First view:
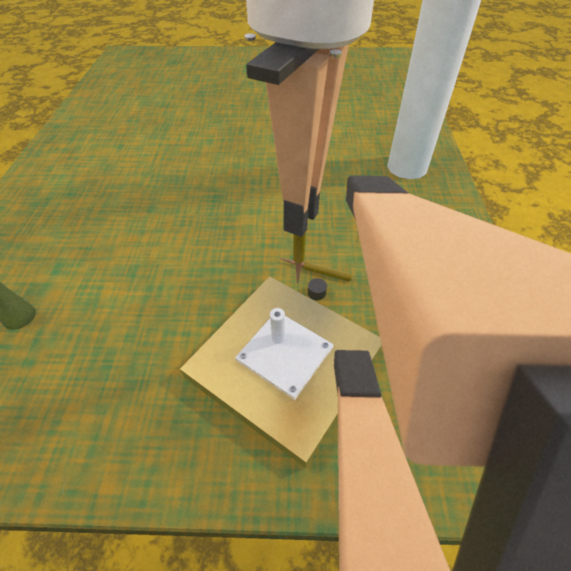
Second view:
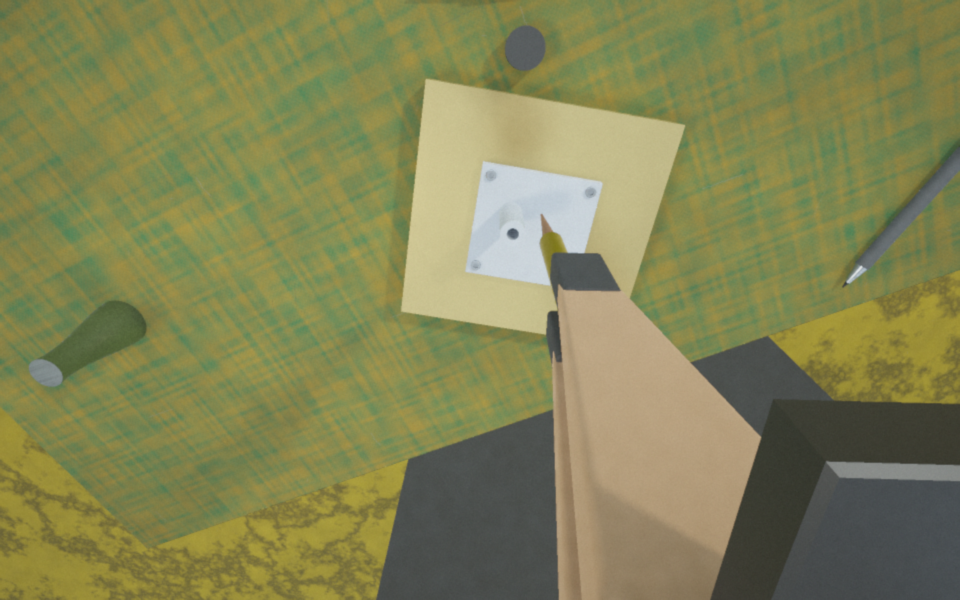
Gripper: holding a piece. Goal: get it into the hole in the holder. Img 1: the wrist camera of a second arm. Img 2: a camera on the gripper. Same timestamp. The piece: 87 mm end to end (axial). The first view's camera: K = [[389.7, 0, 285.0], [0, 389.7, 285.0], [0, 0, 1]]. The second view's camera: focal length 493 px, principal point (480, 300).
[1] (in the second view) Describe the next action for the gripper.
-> Swing the piece's tail end 4° nearer to the camera, pivoting on its tip. Move the piece 14.4 mm to the left and 15.0 mm further from the camera. Then slide it straight in.
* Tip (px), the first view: (297, 282)
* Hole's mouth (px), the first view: (277, 314)
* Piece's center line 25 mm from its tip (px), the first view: (298, 264)
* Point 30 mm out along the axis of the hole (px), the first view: (276, 292)
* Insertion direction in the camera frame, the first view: [0.01, 0.63, 0.78]
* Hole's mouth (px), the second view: (512, 234)
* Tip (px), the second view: (541, 214)
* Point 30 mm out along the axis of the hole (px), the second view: (514, 254)
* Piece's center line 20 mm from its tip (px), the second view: (547, 231)
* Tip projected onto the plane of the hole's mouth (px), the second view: (536, 198)
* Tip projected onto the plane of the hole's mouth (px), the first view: (297, 303)
